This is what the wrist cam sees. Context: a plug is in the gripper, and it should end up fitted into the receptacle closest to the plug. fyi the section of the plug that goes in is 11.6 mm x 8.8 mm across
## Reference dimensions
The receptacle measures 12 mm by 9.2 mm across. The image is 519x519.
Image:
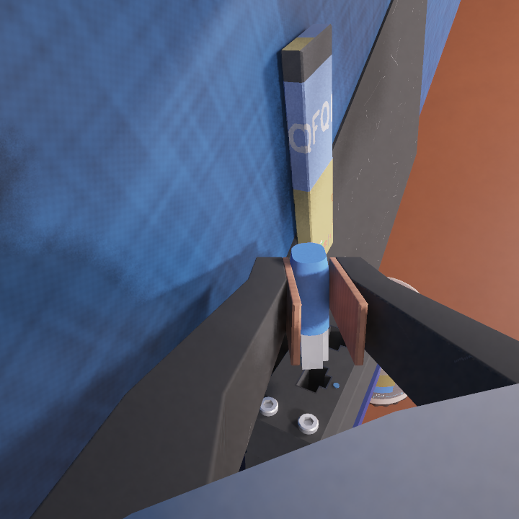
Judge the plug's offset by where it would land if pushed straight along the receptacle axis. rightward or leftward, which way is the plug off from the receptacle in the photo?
leftward
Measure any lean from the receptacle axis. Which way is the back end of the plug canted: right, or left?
It's canted left.
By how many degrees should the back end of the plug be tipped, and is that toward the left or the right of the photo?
4°, toward the right.
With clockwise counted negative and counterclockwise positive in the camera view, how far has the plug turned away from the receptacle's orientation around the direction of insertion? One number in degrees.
+28°
